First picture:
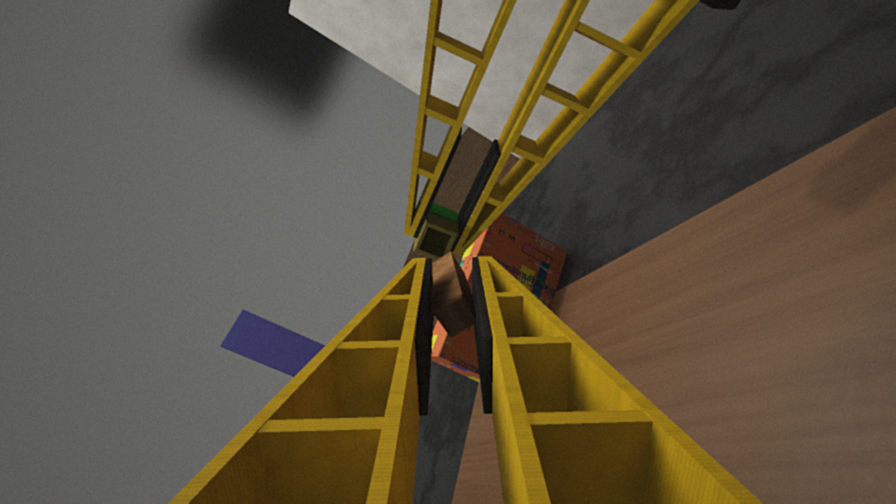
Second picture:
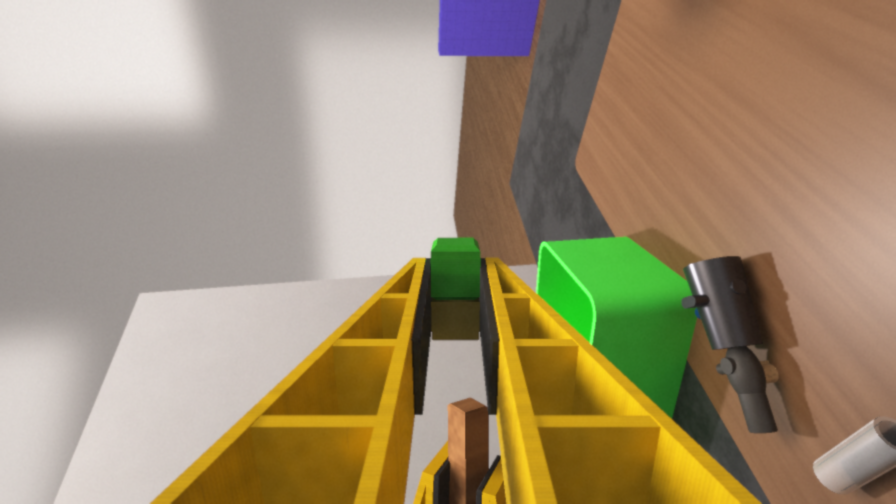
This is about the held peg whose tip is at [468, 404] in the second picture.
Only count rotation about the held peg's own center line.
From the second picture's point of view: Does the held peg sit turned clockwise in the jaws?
yes
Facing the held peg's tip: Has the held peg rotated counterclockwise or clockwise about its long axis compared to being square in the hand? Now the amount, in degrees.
clockwise, 31.1°
